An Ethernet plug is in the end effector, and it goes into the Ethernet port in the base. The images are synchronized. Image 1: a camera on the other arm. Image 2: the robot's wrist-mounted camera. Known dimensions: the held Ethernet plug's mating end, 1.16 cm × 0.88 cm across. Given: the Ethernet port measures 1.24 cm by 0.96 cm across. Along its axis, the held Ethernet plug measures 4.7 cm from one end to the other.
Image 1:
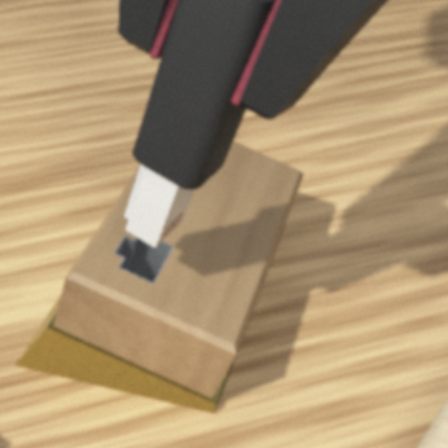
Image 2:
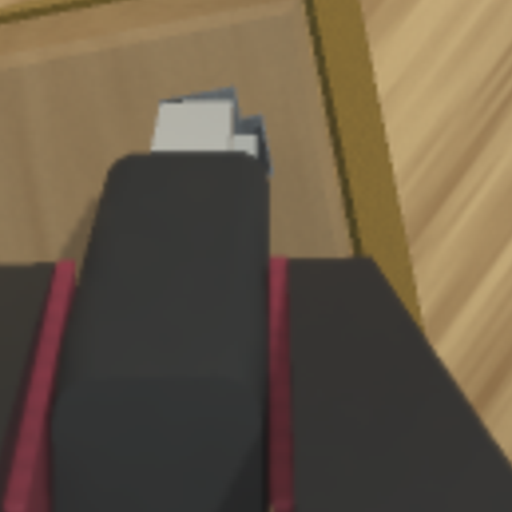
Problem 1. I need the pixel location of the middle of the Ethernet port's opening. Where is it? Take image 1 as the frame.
[146, 256]
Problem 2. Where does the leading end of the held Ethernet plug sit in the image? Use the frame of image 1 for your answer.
[154, 226]
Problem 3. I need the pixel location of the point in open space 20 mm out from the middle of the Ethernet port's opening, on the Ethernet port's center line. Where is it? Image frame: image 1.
[173, 180]
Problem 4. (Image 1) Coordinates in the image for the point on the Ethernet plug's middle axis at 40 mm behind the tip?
[227, 24]
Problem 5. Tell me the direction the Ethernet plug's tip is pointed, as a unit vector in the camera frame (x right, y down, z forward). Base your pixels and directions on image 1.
[-0.28, 0.64, 0.71]
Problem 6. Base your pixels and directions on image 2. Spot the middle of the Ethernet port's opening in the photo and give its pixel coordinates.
[208, 155]
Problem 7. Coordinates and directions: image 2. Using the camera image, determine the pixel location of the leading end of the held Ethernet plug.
[197, 161]
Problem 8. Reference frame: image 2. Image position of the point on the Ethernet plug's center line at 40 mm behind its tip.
[167, 414]
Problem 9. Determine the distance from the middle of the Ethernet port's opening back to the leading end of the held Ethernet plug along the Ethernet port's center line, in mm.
10.9 mm
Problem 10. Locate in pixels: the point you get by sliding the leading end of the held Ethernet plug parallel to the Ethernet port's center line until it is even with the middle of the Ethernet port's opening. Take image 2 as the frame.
[203, 124]
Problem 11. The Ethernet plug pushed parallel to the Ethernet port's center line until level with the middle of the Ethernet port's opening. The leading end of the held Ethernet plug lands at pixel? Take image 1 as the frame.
[140, 266]
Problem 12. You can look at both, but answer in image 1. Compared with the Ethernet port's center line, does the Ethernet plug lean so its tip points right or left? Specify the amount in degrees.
Left, 1 degree
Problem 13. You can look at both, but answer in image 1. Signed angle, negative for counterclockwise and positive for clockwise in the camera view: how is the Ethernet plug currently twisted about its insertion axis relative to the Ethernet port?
10°
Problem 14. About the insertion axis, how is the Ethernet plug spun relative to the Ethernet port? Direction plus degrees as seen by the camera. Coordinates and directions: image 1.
CW 10°
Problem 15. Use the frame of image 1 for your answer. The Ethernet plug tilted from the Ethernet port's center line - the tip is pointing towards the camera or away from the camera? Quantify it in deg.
Towards, 4 degrees
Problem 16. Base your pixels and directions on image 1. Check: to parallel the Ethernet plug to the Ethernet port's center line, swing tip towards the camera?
No
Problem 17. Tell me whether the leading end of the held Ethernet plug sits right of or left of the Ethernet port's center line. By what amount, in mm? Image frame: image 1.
Left, 0.5 mm
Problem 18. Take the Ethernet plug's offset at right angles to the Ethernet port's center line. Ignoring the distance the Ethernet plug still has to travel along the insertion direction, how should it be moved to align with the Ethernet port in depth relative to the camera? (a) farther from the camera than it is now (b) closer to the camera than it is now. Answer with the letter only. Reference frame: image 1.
a
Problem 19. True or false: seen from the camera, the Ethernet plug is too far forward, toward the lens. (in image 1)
True
